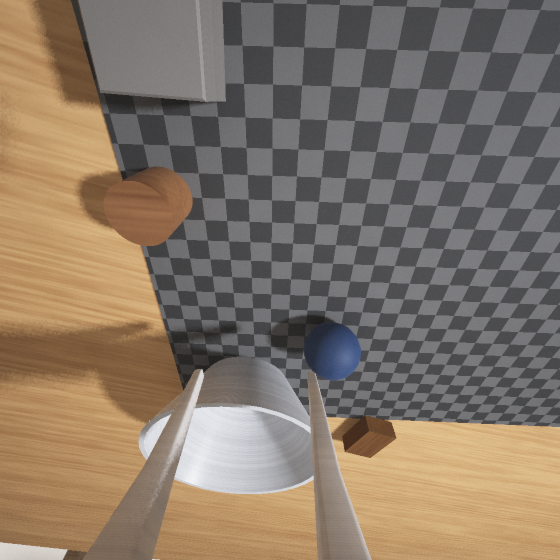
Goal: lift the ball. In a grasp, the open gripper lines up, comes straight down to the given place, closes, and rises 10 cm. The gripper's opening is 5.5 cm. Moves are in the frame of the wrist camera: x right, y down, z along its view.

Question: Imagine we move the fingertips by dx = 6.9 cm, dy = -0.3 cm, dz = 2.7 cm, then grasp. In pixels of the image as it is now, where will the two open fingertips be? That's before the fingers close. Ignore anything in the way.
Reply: (325, 352) and (414, 354)

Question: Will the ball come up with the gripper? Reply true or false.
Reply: false
